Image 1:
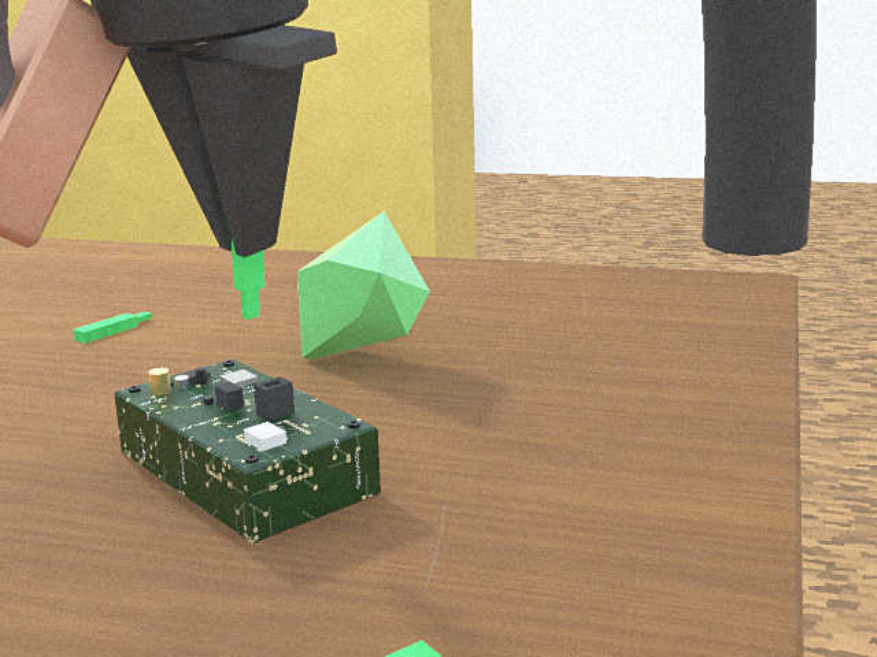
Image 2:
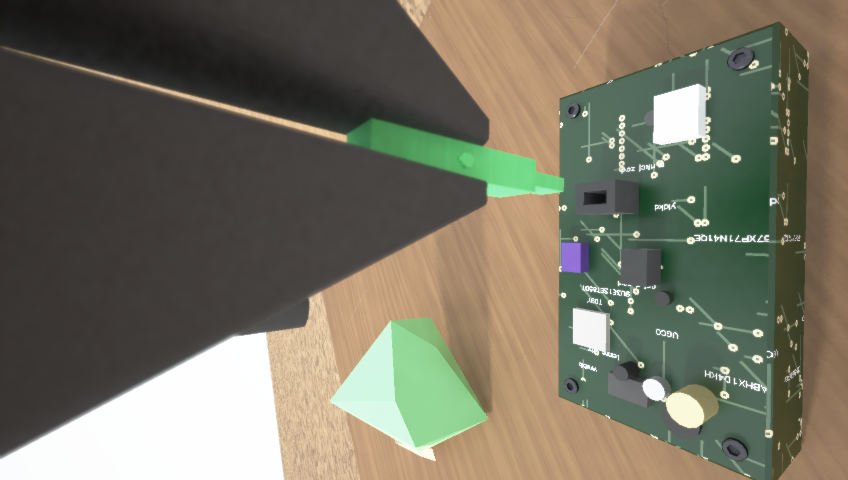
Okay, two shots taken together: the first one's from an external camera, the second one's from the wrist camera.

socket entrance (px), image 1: (273,383)
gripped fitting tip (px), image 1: (250,317)
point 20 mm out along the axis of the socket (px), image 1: (268,326)
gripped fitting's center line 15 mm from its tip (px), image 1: (248,273)
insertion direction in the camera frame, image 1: [0.03, 0.95, 0.31]
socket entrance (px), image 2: (594,197)
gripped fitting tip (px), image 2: (552,186)
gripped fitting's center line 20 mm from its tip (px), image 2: (475,171)
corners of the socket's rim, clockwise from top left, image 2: (583,191), (605,189), (605,203), (583,204)
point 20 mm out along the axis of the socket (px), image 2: (541,192)
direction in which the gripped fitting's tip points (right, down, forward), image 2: [0.83, 0.05, 0.56]
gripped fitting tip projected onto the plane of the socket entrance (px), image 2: (620,193)
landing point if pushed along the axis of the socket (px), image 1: (257,388)
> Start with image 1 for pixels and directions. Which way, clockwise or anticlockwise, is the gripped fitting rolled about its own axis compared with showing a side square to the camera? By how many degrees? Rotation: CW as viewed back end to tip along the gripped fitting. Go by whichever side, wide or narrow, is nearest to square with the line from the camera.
Can't tell exactly from this view: somewhere between 8° anticlockwise and 47° anticlockwise. A closer look or another angle would help.
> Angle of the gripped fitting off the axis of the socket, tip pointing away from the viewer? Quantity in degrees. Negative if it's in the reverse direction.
+3
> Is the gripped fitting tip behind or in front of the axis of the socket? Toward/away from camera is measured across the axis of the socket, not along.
in front
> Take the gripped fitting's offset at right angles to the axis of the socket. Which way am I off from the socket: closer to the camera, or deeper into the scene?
Closer to the camera.
